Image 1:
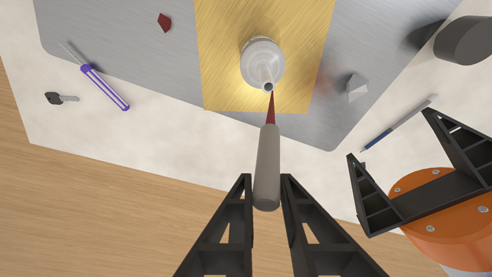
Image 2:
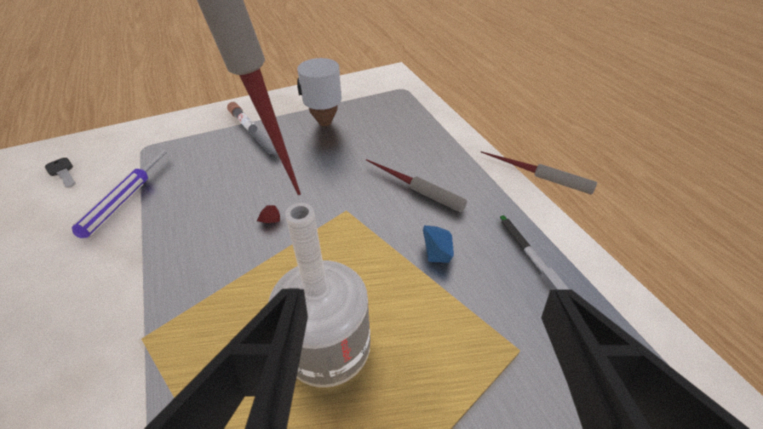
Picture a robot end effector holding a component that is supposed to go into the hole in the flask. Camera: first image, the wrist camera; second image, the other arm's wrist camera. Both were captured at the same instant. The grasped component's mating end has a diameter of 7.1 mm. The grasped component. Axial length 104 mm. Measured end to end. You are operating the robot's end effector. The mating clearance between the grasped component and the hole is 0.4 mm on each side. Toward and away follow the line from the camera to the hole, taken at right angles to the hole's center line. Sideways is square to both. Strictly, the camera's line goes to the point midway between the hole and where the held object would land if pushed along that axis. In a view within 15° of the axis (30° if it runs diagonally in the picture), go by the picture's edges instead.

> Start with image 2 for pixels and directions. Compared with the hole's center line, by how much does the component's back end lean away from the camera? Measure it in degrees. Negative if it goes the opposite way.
4

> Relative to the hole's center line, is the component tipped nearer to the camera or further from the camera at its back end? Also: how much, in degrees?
further, 4°

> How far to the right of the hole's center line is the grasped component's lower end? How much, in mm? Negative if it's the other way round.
1.4

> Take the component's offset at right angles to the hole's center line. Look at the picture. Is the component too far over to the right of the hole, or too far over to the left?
right

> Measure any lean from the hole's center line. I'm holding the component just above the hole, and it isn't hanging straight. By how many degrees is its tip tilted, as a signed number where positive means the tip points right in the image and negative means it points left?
8°

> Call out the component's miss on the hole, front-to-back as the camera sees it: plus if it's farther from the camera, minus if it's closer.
-1.5 mm
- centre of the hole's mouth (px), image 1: (268, 86)
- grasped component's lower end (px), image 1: (272, 91)
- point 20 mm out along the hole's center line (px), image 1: (271, 95)
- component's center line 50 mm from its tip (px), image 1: (270, 127)
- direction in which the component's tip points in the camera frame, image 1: [0.14, -0.64, 0.76]
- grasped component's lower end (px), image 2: (299, 194)
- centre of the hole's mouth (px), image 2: (299, 212)
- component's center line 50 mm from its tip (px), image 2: (251, 77)
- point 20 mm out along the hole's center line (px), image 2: (291, 176)
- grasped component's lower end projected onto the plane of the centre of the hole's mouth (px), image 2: (303, 214)
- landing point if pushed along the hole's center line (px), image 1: (270, 86)
